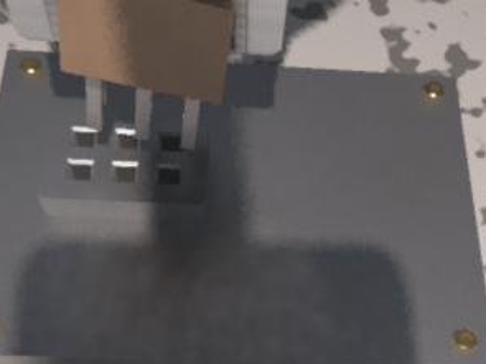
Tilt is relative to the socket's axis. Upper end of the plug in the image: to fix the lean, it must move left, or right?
left
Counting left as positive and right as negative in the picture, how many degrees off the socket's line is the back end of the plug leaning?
-11°
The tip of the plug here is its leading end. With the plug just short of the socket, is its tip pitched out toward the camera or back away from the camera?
Out toward the camera
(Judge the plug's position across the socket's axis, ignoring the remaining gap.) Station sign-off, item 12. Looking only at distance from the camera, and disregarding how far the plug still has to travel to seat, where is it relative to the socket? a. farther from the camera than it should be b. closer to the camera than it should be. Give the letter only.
a
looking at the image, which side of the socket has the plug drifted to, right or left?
right
